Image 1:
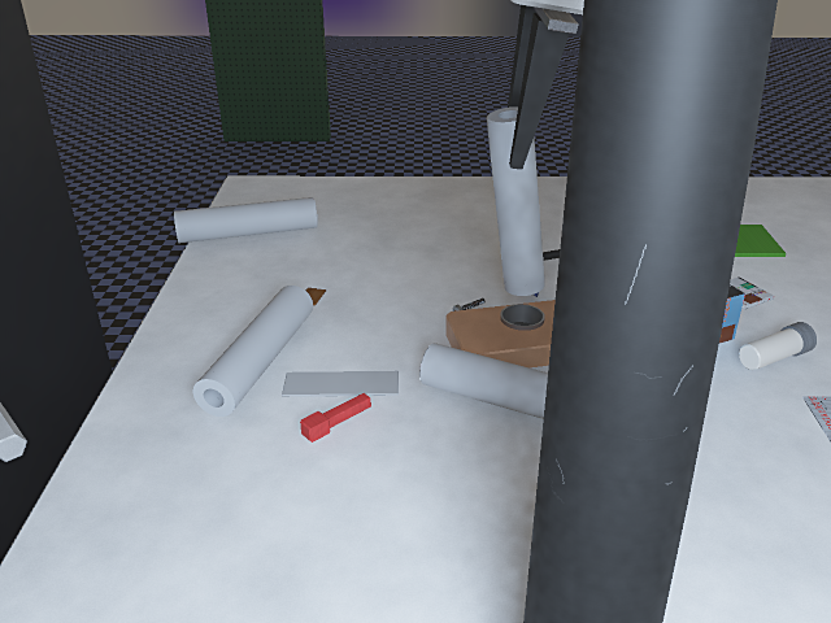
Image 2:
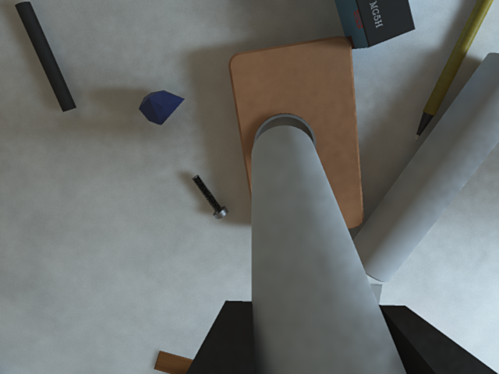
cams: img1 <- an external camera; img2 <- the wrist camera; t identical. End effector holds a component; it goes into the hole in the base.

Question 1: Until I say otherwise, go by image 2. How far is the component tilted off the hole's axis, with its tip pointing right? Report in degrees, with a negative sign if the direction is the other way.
-1
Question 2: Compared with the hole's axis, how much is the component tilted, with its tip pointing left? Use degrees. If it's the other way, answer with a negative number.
1
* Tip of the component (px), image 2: [283, 156]
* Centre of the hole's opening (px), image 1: [522, 315]
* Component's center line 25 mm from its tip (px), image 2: [287, 177]
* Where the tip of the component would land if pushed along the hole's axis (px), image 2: [280, 145]
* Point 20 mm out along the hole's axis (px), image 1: [524, 293]
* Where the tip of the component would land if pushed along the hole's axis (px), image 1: [522, 313]
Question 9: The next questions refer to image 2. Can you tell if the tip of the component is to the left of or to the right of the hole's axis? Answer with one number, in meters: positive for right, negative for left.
-0.0023
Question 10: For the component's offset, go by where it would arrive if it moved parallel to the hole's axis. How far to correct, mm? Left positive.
-2.3 mm
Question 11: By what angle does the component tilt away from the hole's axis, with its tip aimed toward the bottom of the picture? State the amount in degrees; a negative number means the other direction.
-8
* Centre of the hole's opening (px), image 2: [284, 145]
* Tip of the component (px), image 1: [524, 285]
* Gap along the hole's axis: 0.0257 m
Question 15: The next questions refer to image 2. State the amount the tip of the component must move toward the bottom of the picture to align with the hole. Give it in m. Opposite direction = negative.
0.0003
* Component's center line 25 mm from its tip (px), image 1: [522, 257]
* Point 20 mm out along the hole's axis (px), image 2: [287, 154]
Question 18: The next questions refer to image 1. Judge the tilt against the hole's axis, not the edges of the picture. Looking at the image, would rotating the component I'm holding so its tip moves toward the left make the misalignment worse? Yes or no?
No
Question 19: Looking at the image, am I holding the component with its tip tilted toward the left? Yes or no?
No
